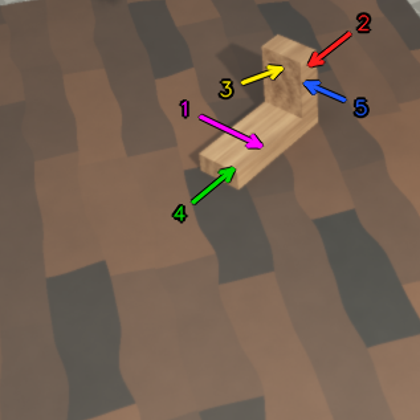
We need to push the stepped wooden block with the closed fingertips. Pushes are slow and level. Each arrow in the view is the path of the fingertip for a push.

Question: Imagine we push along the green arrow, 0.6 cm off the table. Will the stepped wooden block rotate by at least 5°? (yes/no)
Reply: no
